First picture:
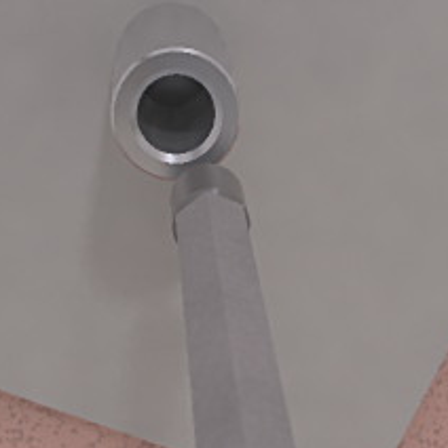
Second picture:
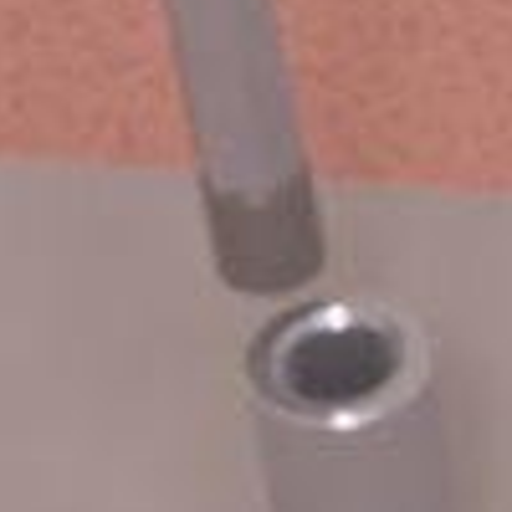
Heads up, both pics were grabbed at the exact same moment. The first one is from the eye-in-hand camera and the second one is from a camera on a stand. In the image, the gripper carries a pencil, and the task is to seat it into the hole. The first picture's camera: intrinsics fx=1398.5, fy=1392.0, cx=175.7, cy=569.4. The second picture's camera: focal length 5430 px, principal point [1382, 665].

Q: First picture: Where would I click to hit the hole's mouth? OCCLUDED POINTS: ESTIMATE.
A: [176, 116]
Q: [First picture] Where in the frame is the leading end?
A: [206, 197]
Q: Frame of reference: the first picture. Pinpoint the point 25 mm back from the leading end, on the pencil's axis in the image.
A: [218, 271]
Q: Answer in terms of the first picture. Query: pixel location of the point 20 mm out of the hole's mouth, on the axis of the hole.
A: [179, 161]
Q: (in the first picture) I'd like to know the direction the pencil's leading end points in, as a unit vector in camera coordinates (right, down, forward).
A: [-0.03, -0.54, 0.84]
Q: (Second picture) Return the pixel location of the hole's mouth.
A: [339, 355]
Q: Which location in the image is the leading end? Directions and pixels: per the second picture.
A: [273, 268]
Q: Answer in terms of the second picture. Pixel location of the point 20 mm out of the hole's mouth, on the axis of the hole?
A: [304, 170]
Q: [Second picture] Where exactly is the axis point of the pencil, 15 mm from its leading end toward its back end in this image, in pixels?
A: [244, 127]
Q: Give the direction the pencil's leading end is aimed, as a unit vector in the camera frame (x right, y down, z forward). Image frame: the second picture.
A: [0.01, 0.71, 0.70]
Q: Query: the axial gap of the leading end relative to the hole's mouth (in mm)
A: 2.6
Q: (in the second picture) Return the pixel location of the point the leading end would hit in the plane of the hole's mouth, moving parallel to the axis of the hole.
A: [278, 291]
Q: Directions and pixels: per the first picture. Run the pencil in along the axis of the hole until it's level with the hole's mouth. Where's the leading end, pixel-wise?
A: [206, 191]
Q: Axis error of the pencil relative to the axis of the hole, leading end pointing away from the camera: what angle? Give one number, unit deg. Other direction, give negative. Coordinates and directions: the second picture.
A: -1
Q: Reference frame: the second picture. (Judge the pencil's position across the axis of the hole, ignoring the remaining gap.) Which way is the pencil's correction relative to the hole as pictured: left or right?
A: Right
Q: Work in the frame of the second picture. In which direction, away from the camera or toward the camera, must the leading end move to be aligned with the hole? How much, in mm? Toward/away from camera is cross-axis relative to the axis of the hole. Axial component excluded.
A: 9.2 mm toward
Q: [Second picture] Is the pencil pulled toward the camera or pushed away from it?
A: pushed
